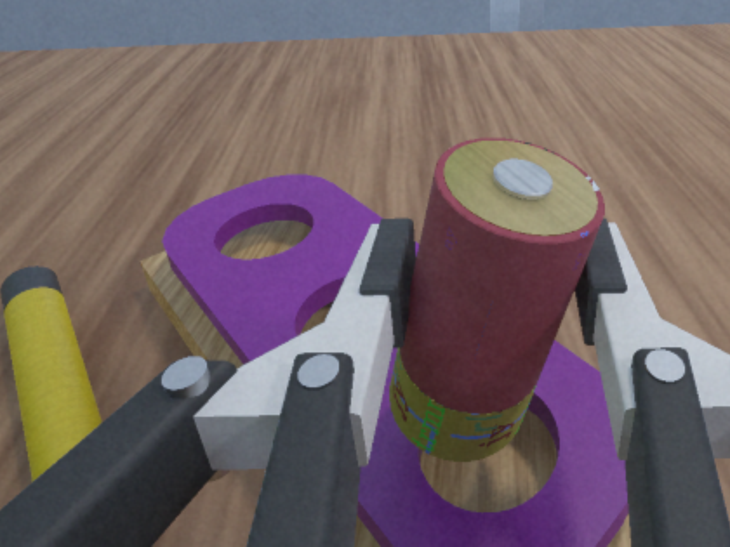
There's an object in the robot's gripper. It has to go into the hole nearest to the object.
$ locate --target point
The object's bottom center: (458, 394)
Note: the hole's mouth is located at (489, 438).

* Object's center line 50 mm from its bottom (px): (522, 182)
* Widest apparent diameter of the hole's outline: 142 px
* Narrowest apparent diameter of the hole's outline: 132 px
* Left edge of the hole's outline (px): (418, 443)
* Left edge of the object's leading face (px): (389, 389)
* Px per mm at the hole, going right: 5.2
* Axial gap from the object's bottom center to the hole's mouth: 9.2 mm
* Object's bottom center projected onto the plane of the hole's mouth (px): (459, 425)
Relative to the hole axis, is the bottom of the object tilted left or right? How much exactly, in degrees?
Left, 12°
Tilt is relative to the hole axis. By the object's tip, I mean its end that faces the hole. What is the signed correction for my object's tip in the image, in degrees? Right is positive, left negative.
12°
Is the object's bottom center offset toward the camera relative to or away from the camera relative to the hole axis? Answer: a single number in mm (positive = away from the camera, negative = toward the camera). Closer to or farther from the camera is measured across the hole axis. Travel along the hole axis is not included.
3.0
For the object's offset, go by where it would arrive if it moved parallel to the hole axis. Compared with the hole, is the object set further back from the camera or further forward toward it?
Further back
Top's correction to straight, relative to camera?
3° away from the camera.
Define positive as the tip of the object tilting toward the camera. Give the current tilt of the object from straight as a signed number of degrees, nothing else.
-3
